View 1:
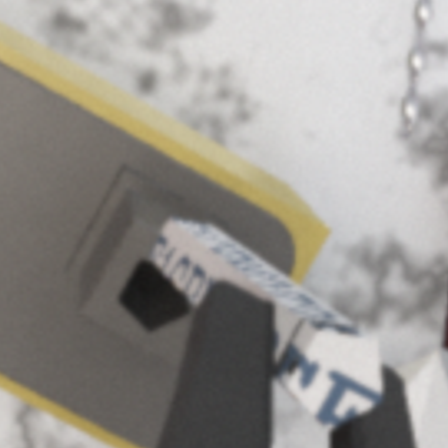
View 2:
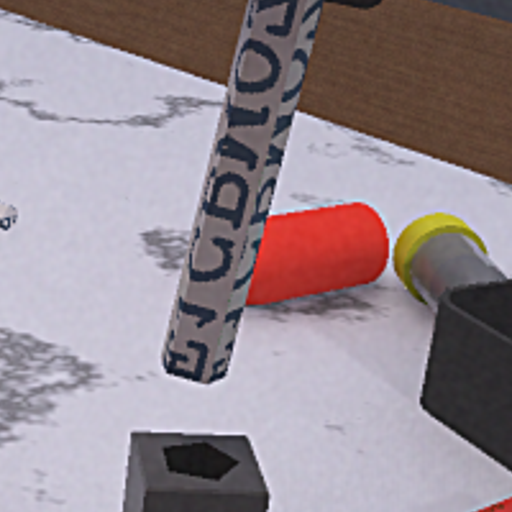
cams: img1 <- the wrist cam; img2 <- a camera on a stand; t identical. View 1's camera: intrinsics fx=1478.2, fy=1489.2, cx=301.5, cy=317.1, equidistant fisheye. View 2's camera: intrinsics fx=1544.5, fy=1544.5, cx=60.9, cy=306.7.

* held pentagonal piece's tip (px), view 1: (184, 250)
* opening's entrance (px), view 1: (156, 294)
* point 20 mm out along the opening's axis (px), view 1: (162, 325)
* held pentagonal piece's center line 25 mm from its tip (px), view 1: (226, 285)
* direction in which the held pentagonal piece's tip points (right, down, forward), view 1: [-0.28, -0.21, 0.94]
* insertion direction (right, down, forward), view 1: [-0.13, -0.22, 0.97]
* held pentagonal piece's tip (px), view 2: (191, 370)
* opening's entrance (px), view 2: (198, 460)
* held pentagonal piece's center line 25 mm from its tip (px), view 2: (233, 204)
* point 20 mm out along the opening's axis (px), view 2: (216, 330)
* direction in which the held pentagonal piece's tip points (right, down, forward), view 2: [-0.21, 0.93, 0.31]
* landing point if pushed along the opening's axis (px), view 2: (183, 430)
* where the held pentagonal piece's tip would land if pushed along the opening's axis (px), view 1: (180, 239)
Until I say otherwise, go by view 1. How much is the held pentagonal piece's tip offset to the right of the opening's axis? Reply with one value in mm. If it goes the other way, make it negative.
4
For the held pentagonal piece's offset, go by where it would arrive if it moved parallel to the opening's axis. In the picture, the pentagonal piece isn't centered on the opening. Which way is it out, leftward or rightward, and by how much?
Rightward, 4 mm
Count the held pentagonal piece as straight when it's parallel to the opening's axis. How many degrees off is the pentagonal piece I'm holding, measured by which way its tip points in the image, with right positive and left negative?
-8.7°
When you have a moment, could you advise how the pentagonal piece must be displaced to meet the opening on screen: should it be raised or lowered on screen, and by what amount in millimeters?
Lowered, 8 mm
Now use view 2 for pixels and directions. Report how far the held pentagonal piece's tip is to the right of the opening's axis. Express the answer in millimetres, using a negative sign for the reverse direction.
-3
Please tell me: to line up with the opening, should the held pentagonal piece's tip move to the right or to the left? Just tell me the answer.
right
